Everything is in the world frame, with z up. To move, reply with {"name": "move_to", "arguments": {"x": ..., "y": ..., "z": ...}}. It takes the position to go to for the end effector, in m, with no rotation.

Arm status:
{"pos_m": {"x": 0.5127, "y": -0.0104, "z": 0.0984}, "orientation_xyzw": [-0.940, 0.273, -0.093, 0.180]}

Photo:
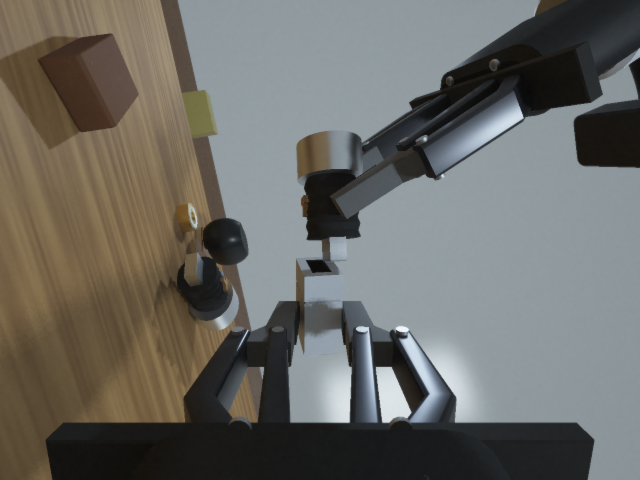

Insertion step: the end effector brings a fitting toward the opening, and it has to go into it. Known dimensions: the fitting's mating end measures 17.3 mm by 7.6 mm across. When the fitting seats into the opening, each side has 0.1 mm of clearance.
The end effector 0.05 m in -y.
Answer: {"name": "move_to", "arguments": {"x": 0.5127, "y": -0.0604, "z": 0.0984}}
